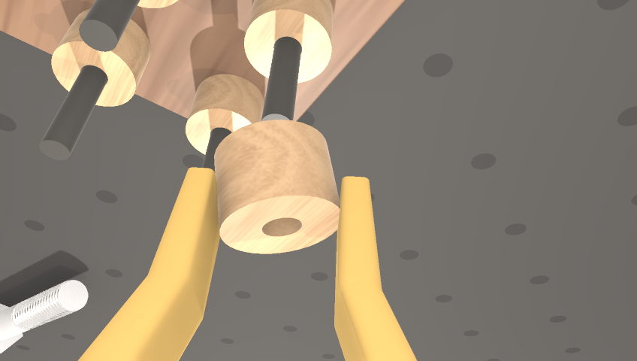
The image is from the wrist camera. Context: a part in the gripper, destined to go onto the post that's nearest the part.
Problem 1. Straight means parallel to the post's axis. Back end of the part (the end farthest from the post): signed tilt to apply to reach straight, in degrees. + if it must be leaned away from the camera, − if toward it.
-6°
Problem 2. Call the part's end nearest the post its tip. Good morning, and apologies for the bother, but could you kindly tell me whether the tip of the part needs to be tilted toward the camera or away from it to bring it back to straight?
Away
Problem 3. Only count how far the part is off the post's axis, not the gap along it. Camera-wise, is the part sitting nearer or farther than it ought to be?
nearer
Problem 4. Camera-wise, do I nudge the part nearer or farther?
farther
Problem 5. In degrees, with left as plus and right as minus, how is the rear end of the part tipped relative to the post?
-14°
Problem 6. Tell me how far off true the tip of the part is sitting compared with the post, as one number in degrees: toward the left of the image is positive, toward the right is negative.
14°
